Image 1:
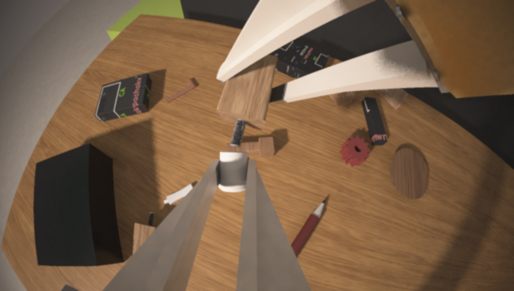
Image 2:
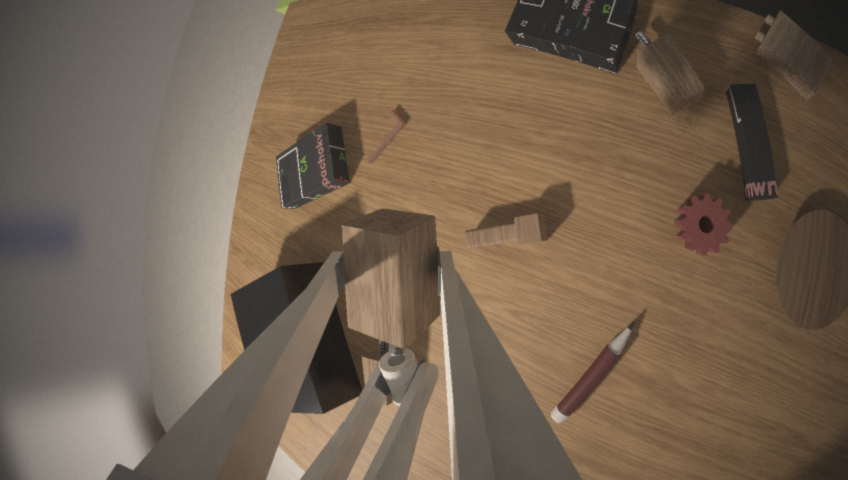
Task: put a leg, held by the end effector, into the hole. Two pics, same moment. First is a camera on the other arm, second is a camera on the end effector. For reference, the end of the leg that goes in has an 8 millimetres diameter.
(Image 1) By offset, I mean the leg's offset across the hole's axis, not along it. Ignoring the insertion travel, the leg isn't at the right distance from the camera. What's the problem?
It's too far from the camera.

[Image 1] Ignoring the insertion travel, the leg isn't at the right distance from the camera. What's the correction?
Bring it closer to the camera.

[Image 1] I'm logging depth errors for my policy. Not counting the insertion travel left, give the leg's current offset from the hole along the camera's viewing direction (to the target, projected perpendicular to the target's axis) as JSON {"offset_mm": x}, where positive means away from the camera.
{"offset_mm": 1.8}

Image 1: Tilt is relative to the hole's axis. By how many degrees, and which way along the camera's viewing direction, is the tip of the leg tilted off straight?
6° toward the camera

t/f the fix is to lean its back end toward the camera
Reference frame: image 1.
true

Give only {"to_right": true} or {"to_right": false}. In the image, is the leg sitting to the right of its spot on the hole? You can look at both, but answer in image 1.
{"to_right": true}

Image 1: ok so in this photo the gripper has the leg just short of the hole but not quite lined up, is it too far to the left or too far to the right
too far to the right

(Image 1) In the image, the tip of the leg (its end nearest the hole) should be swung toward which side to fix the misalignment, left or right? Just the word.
right

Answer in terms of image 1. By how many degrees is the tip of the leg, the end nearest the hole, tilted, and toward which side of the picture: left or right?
14° to the left

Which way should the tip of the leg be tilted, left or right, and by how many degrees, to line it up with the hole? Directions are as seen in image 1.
Right, 14 degrees
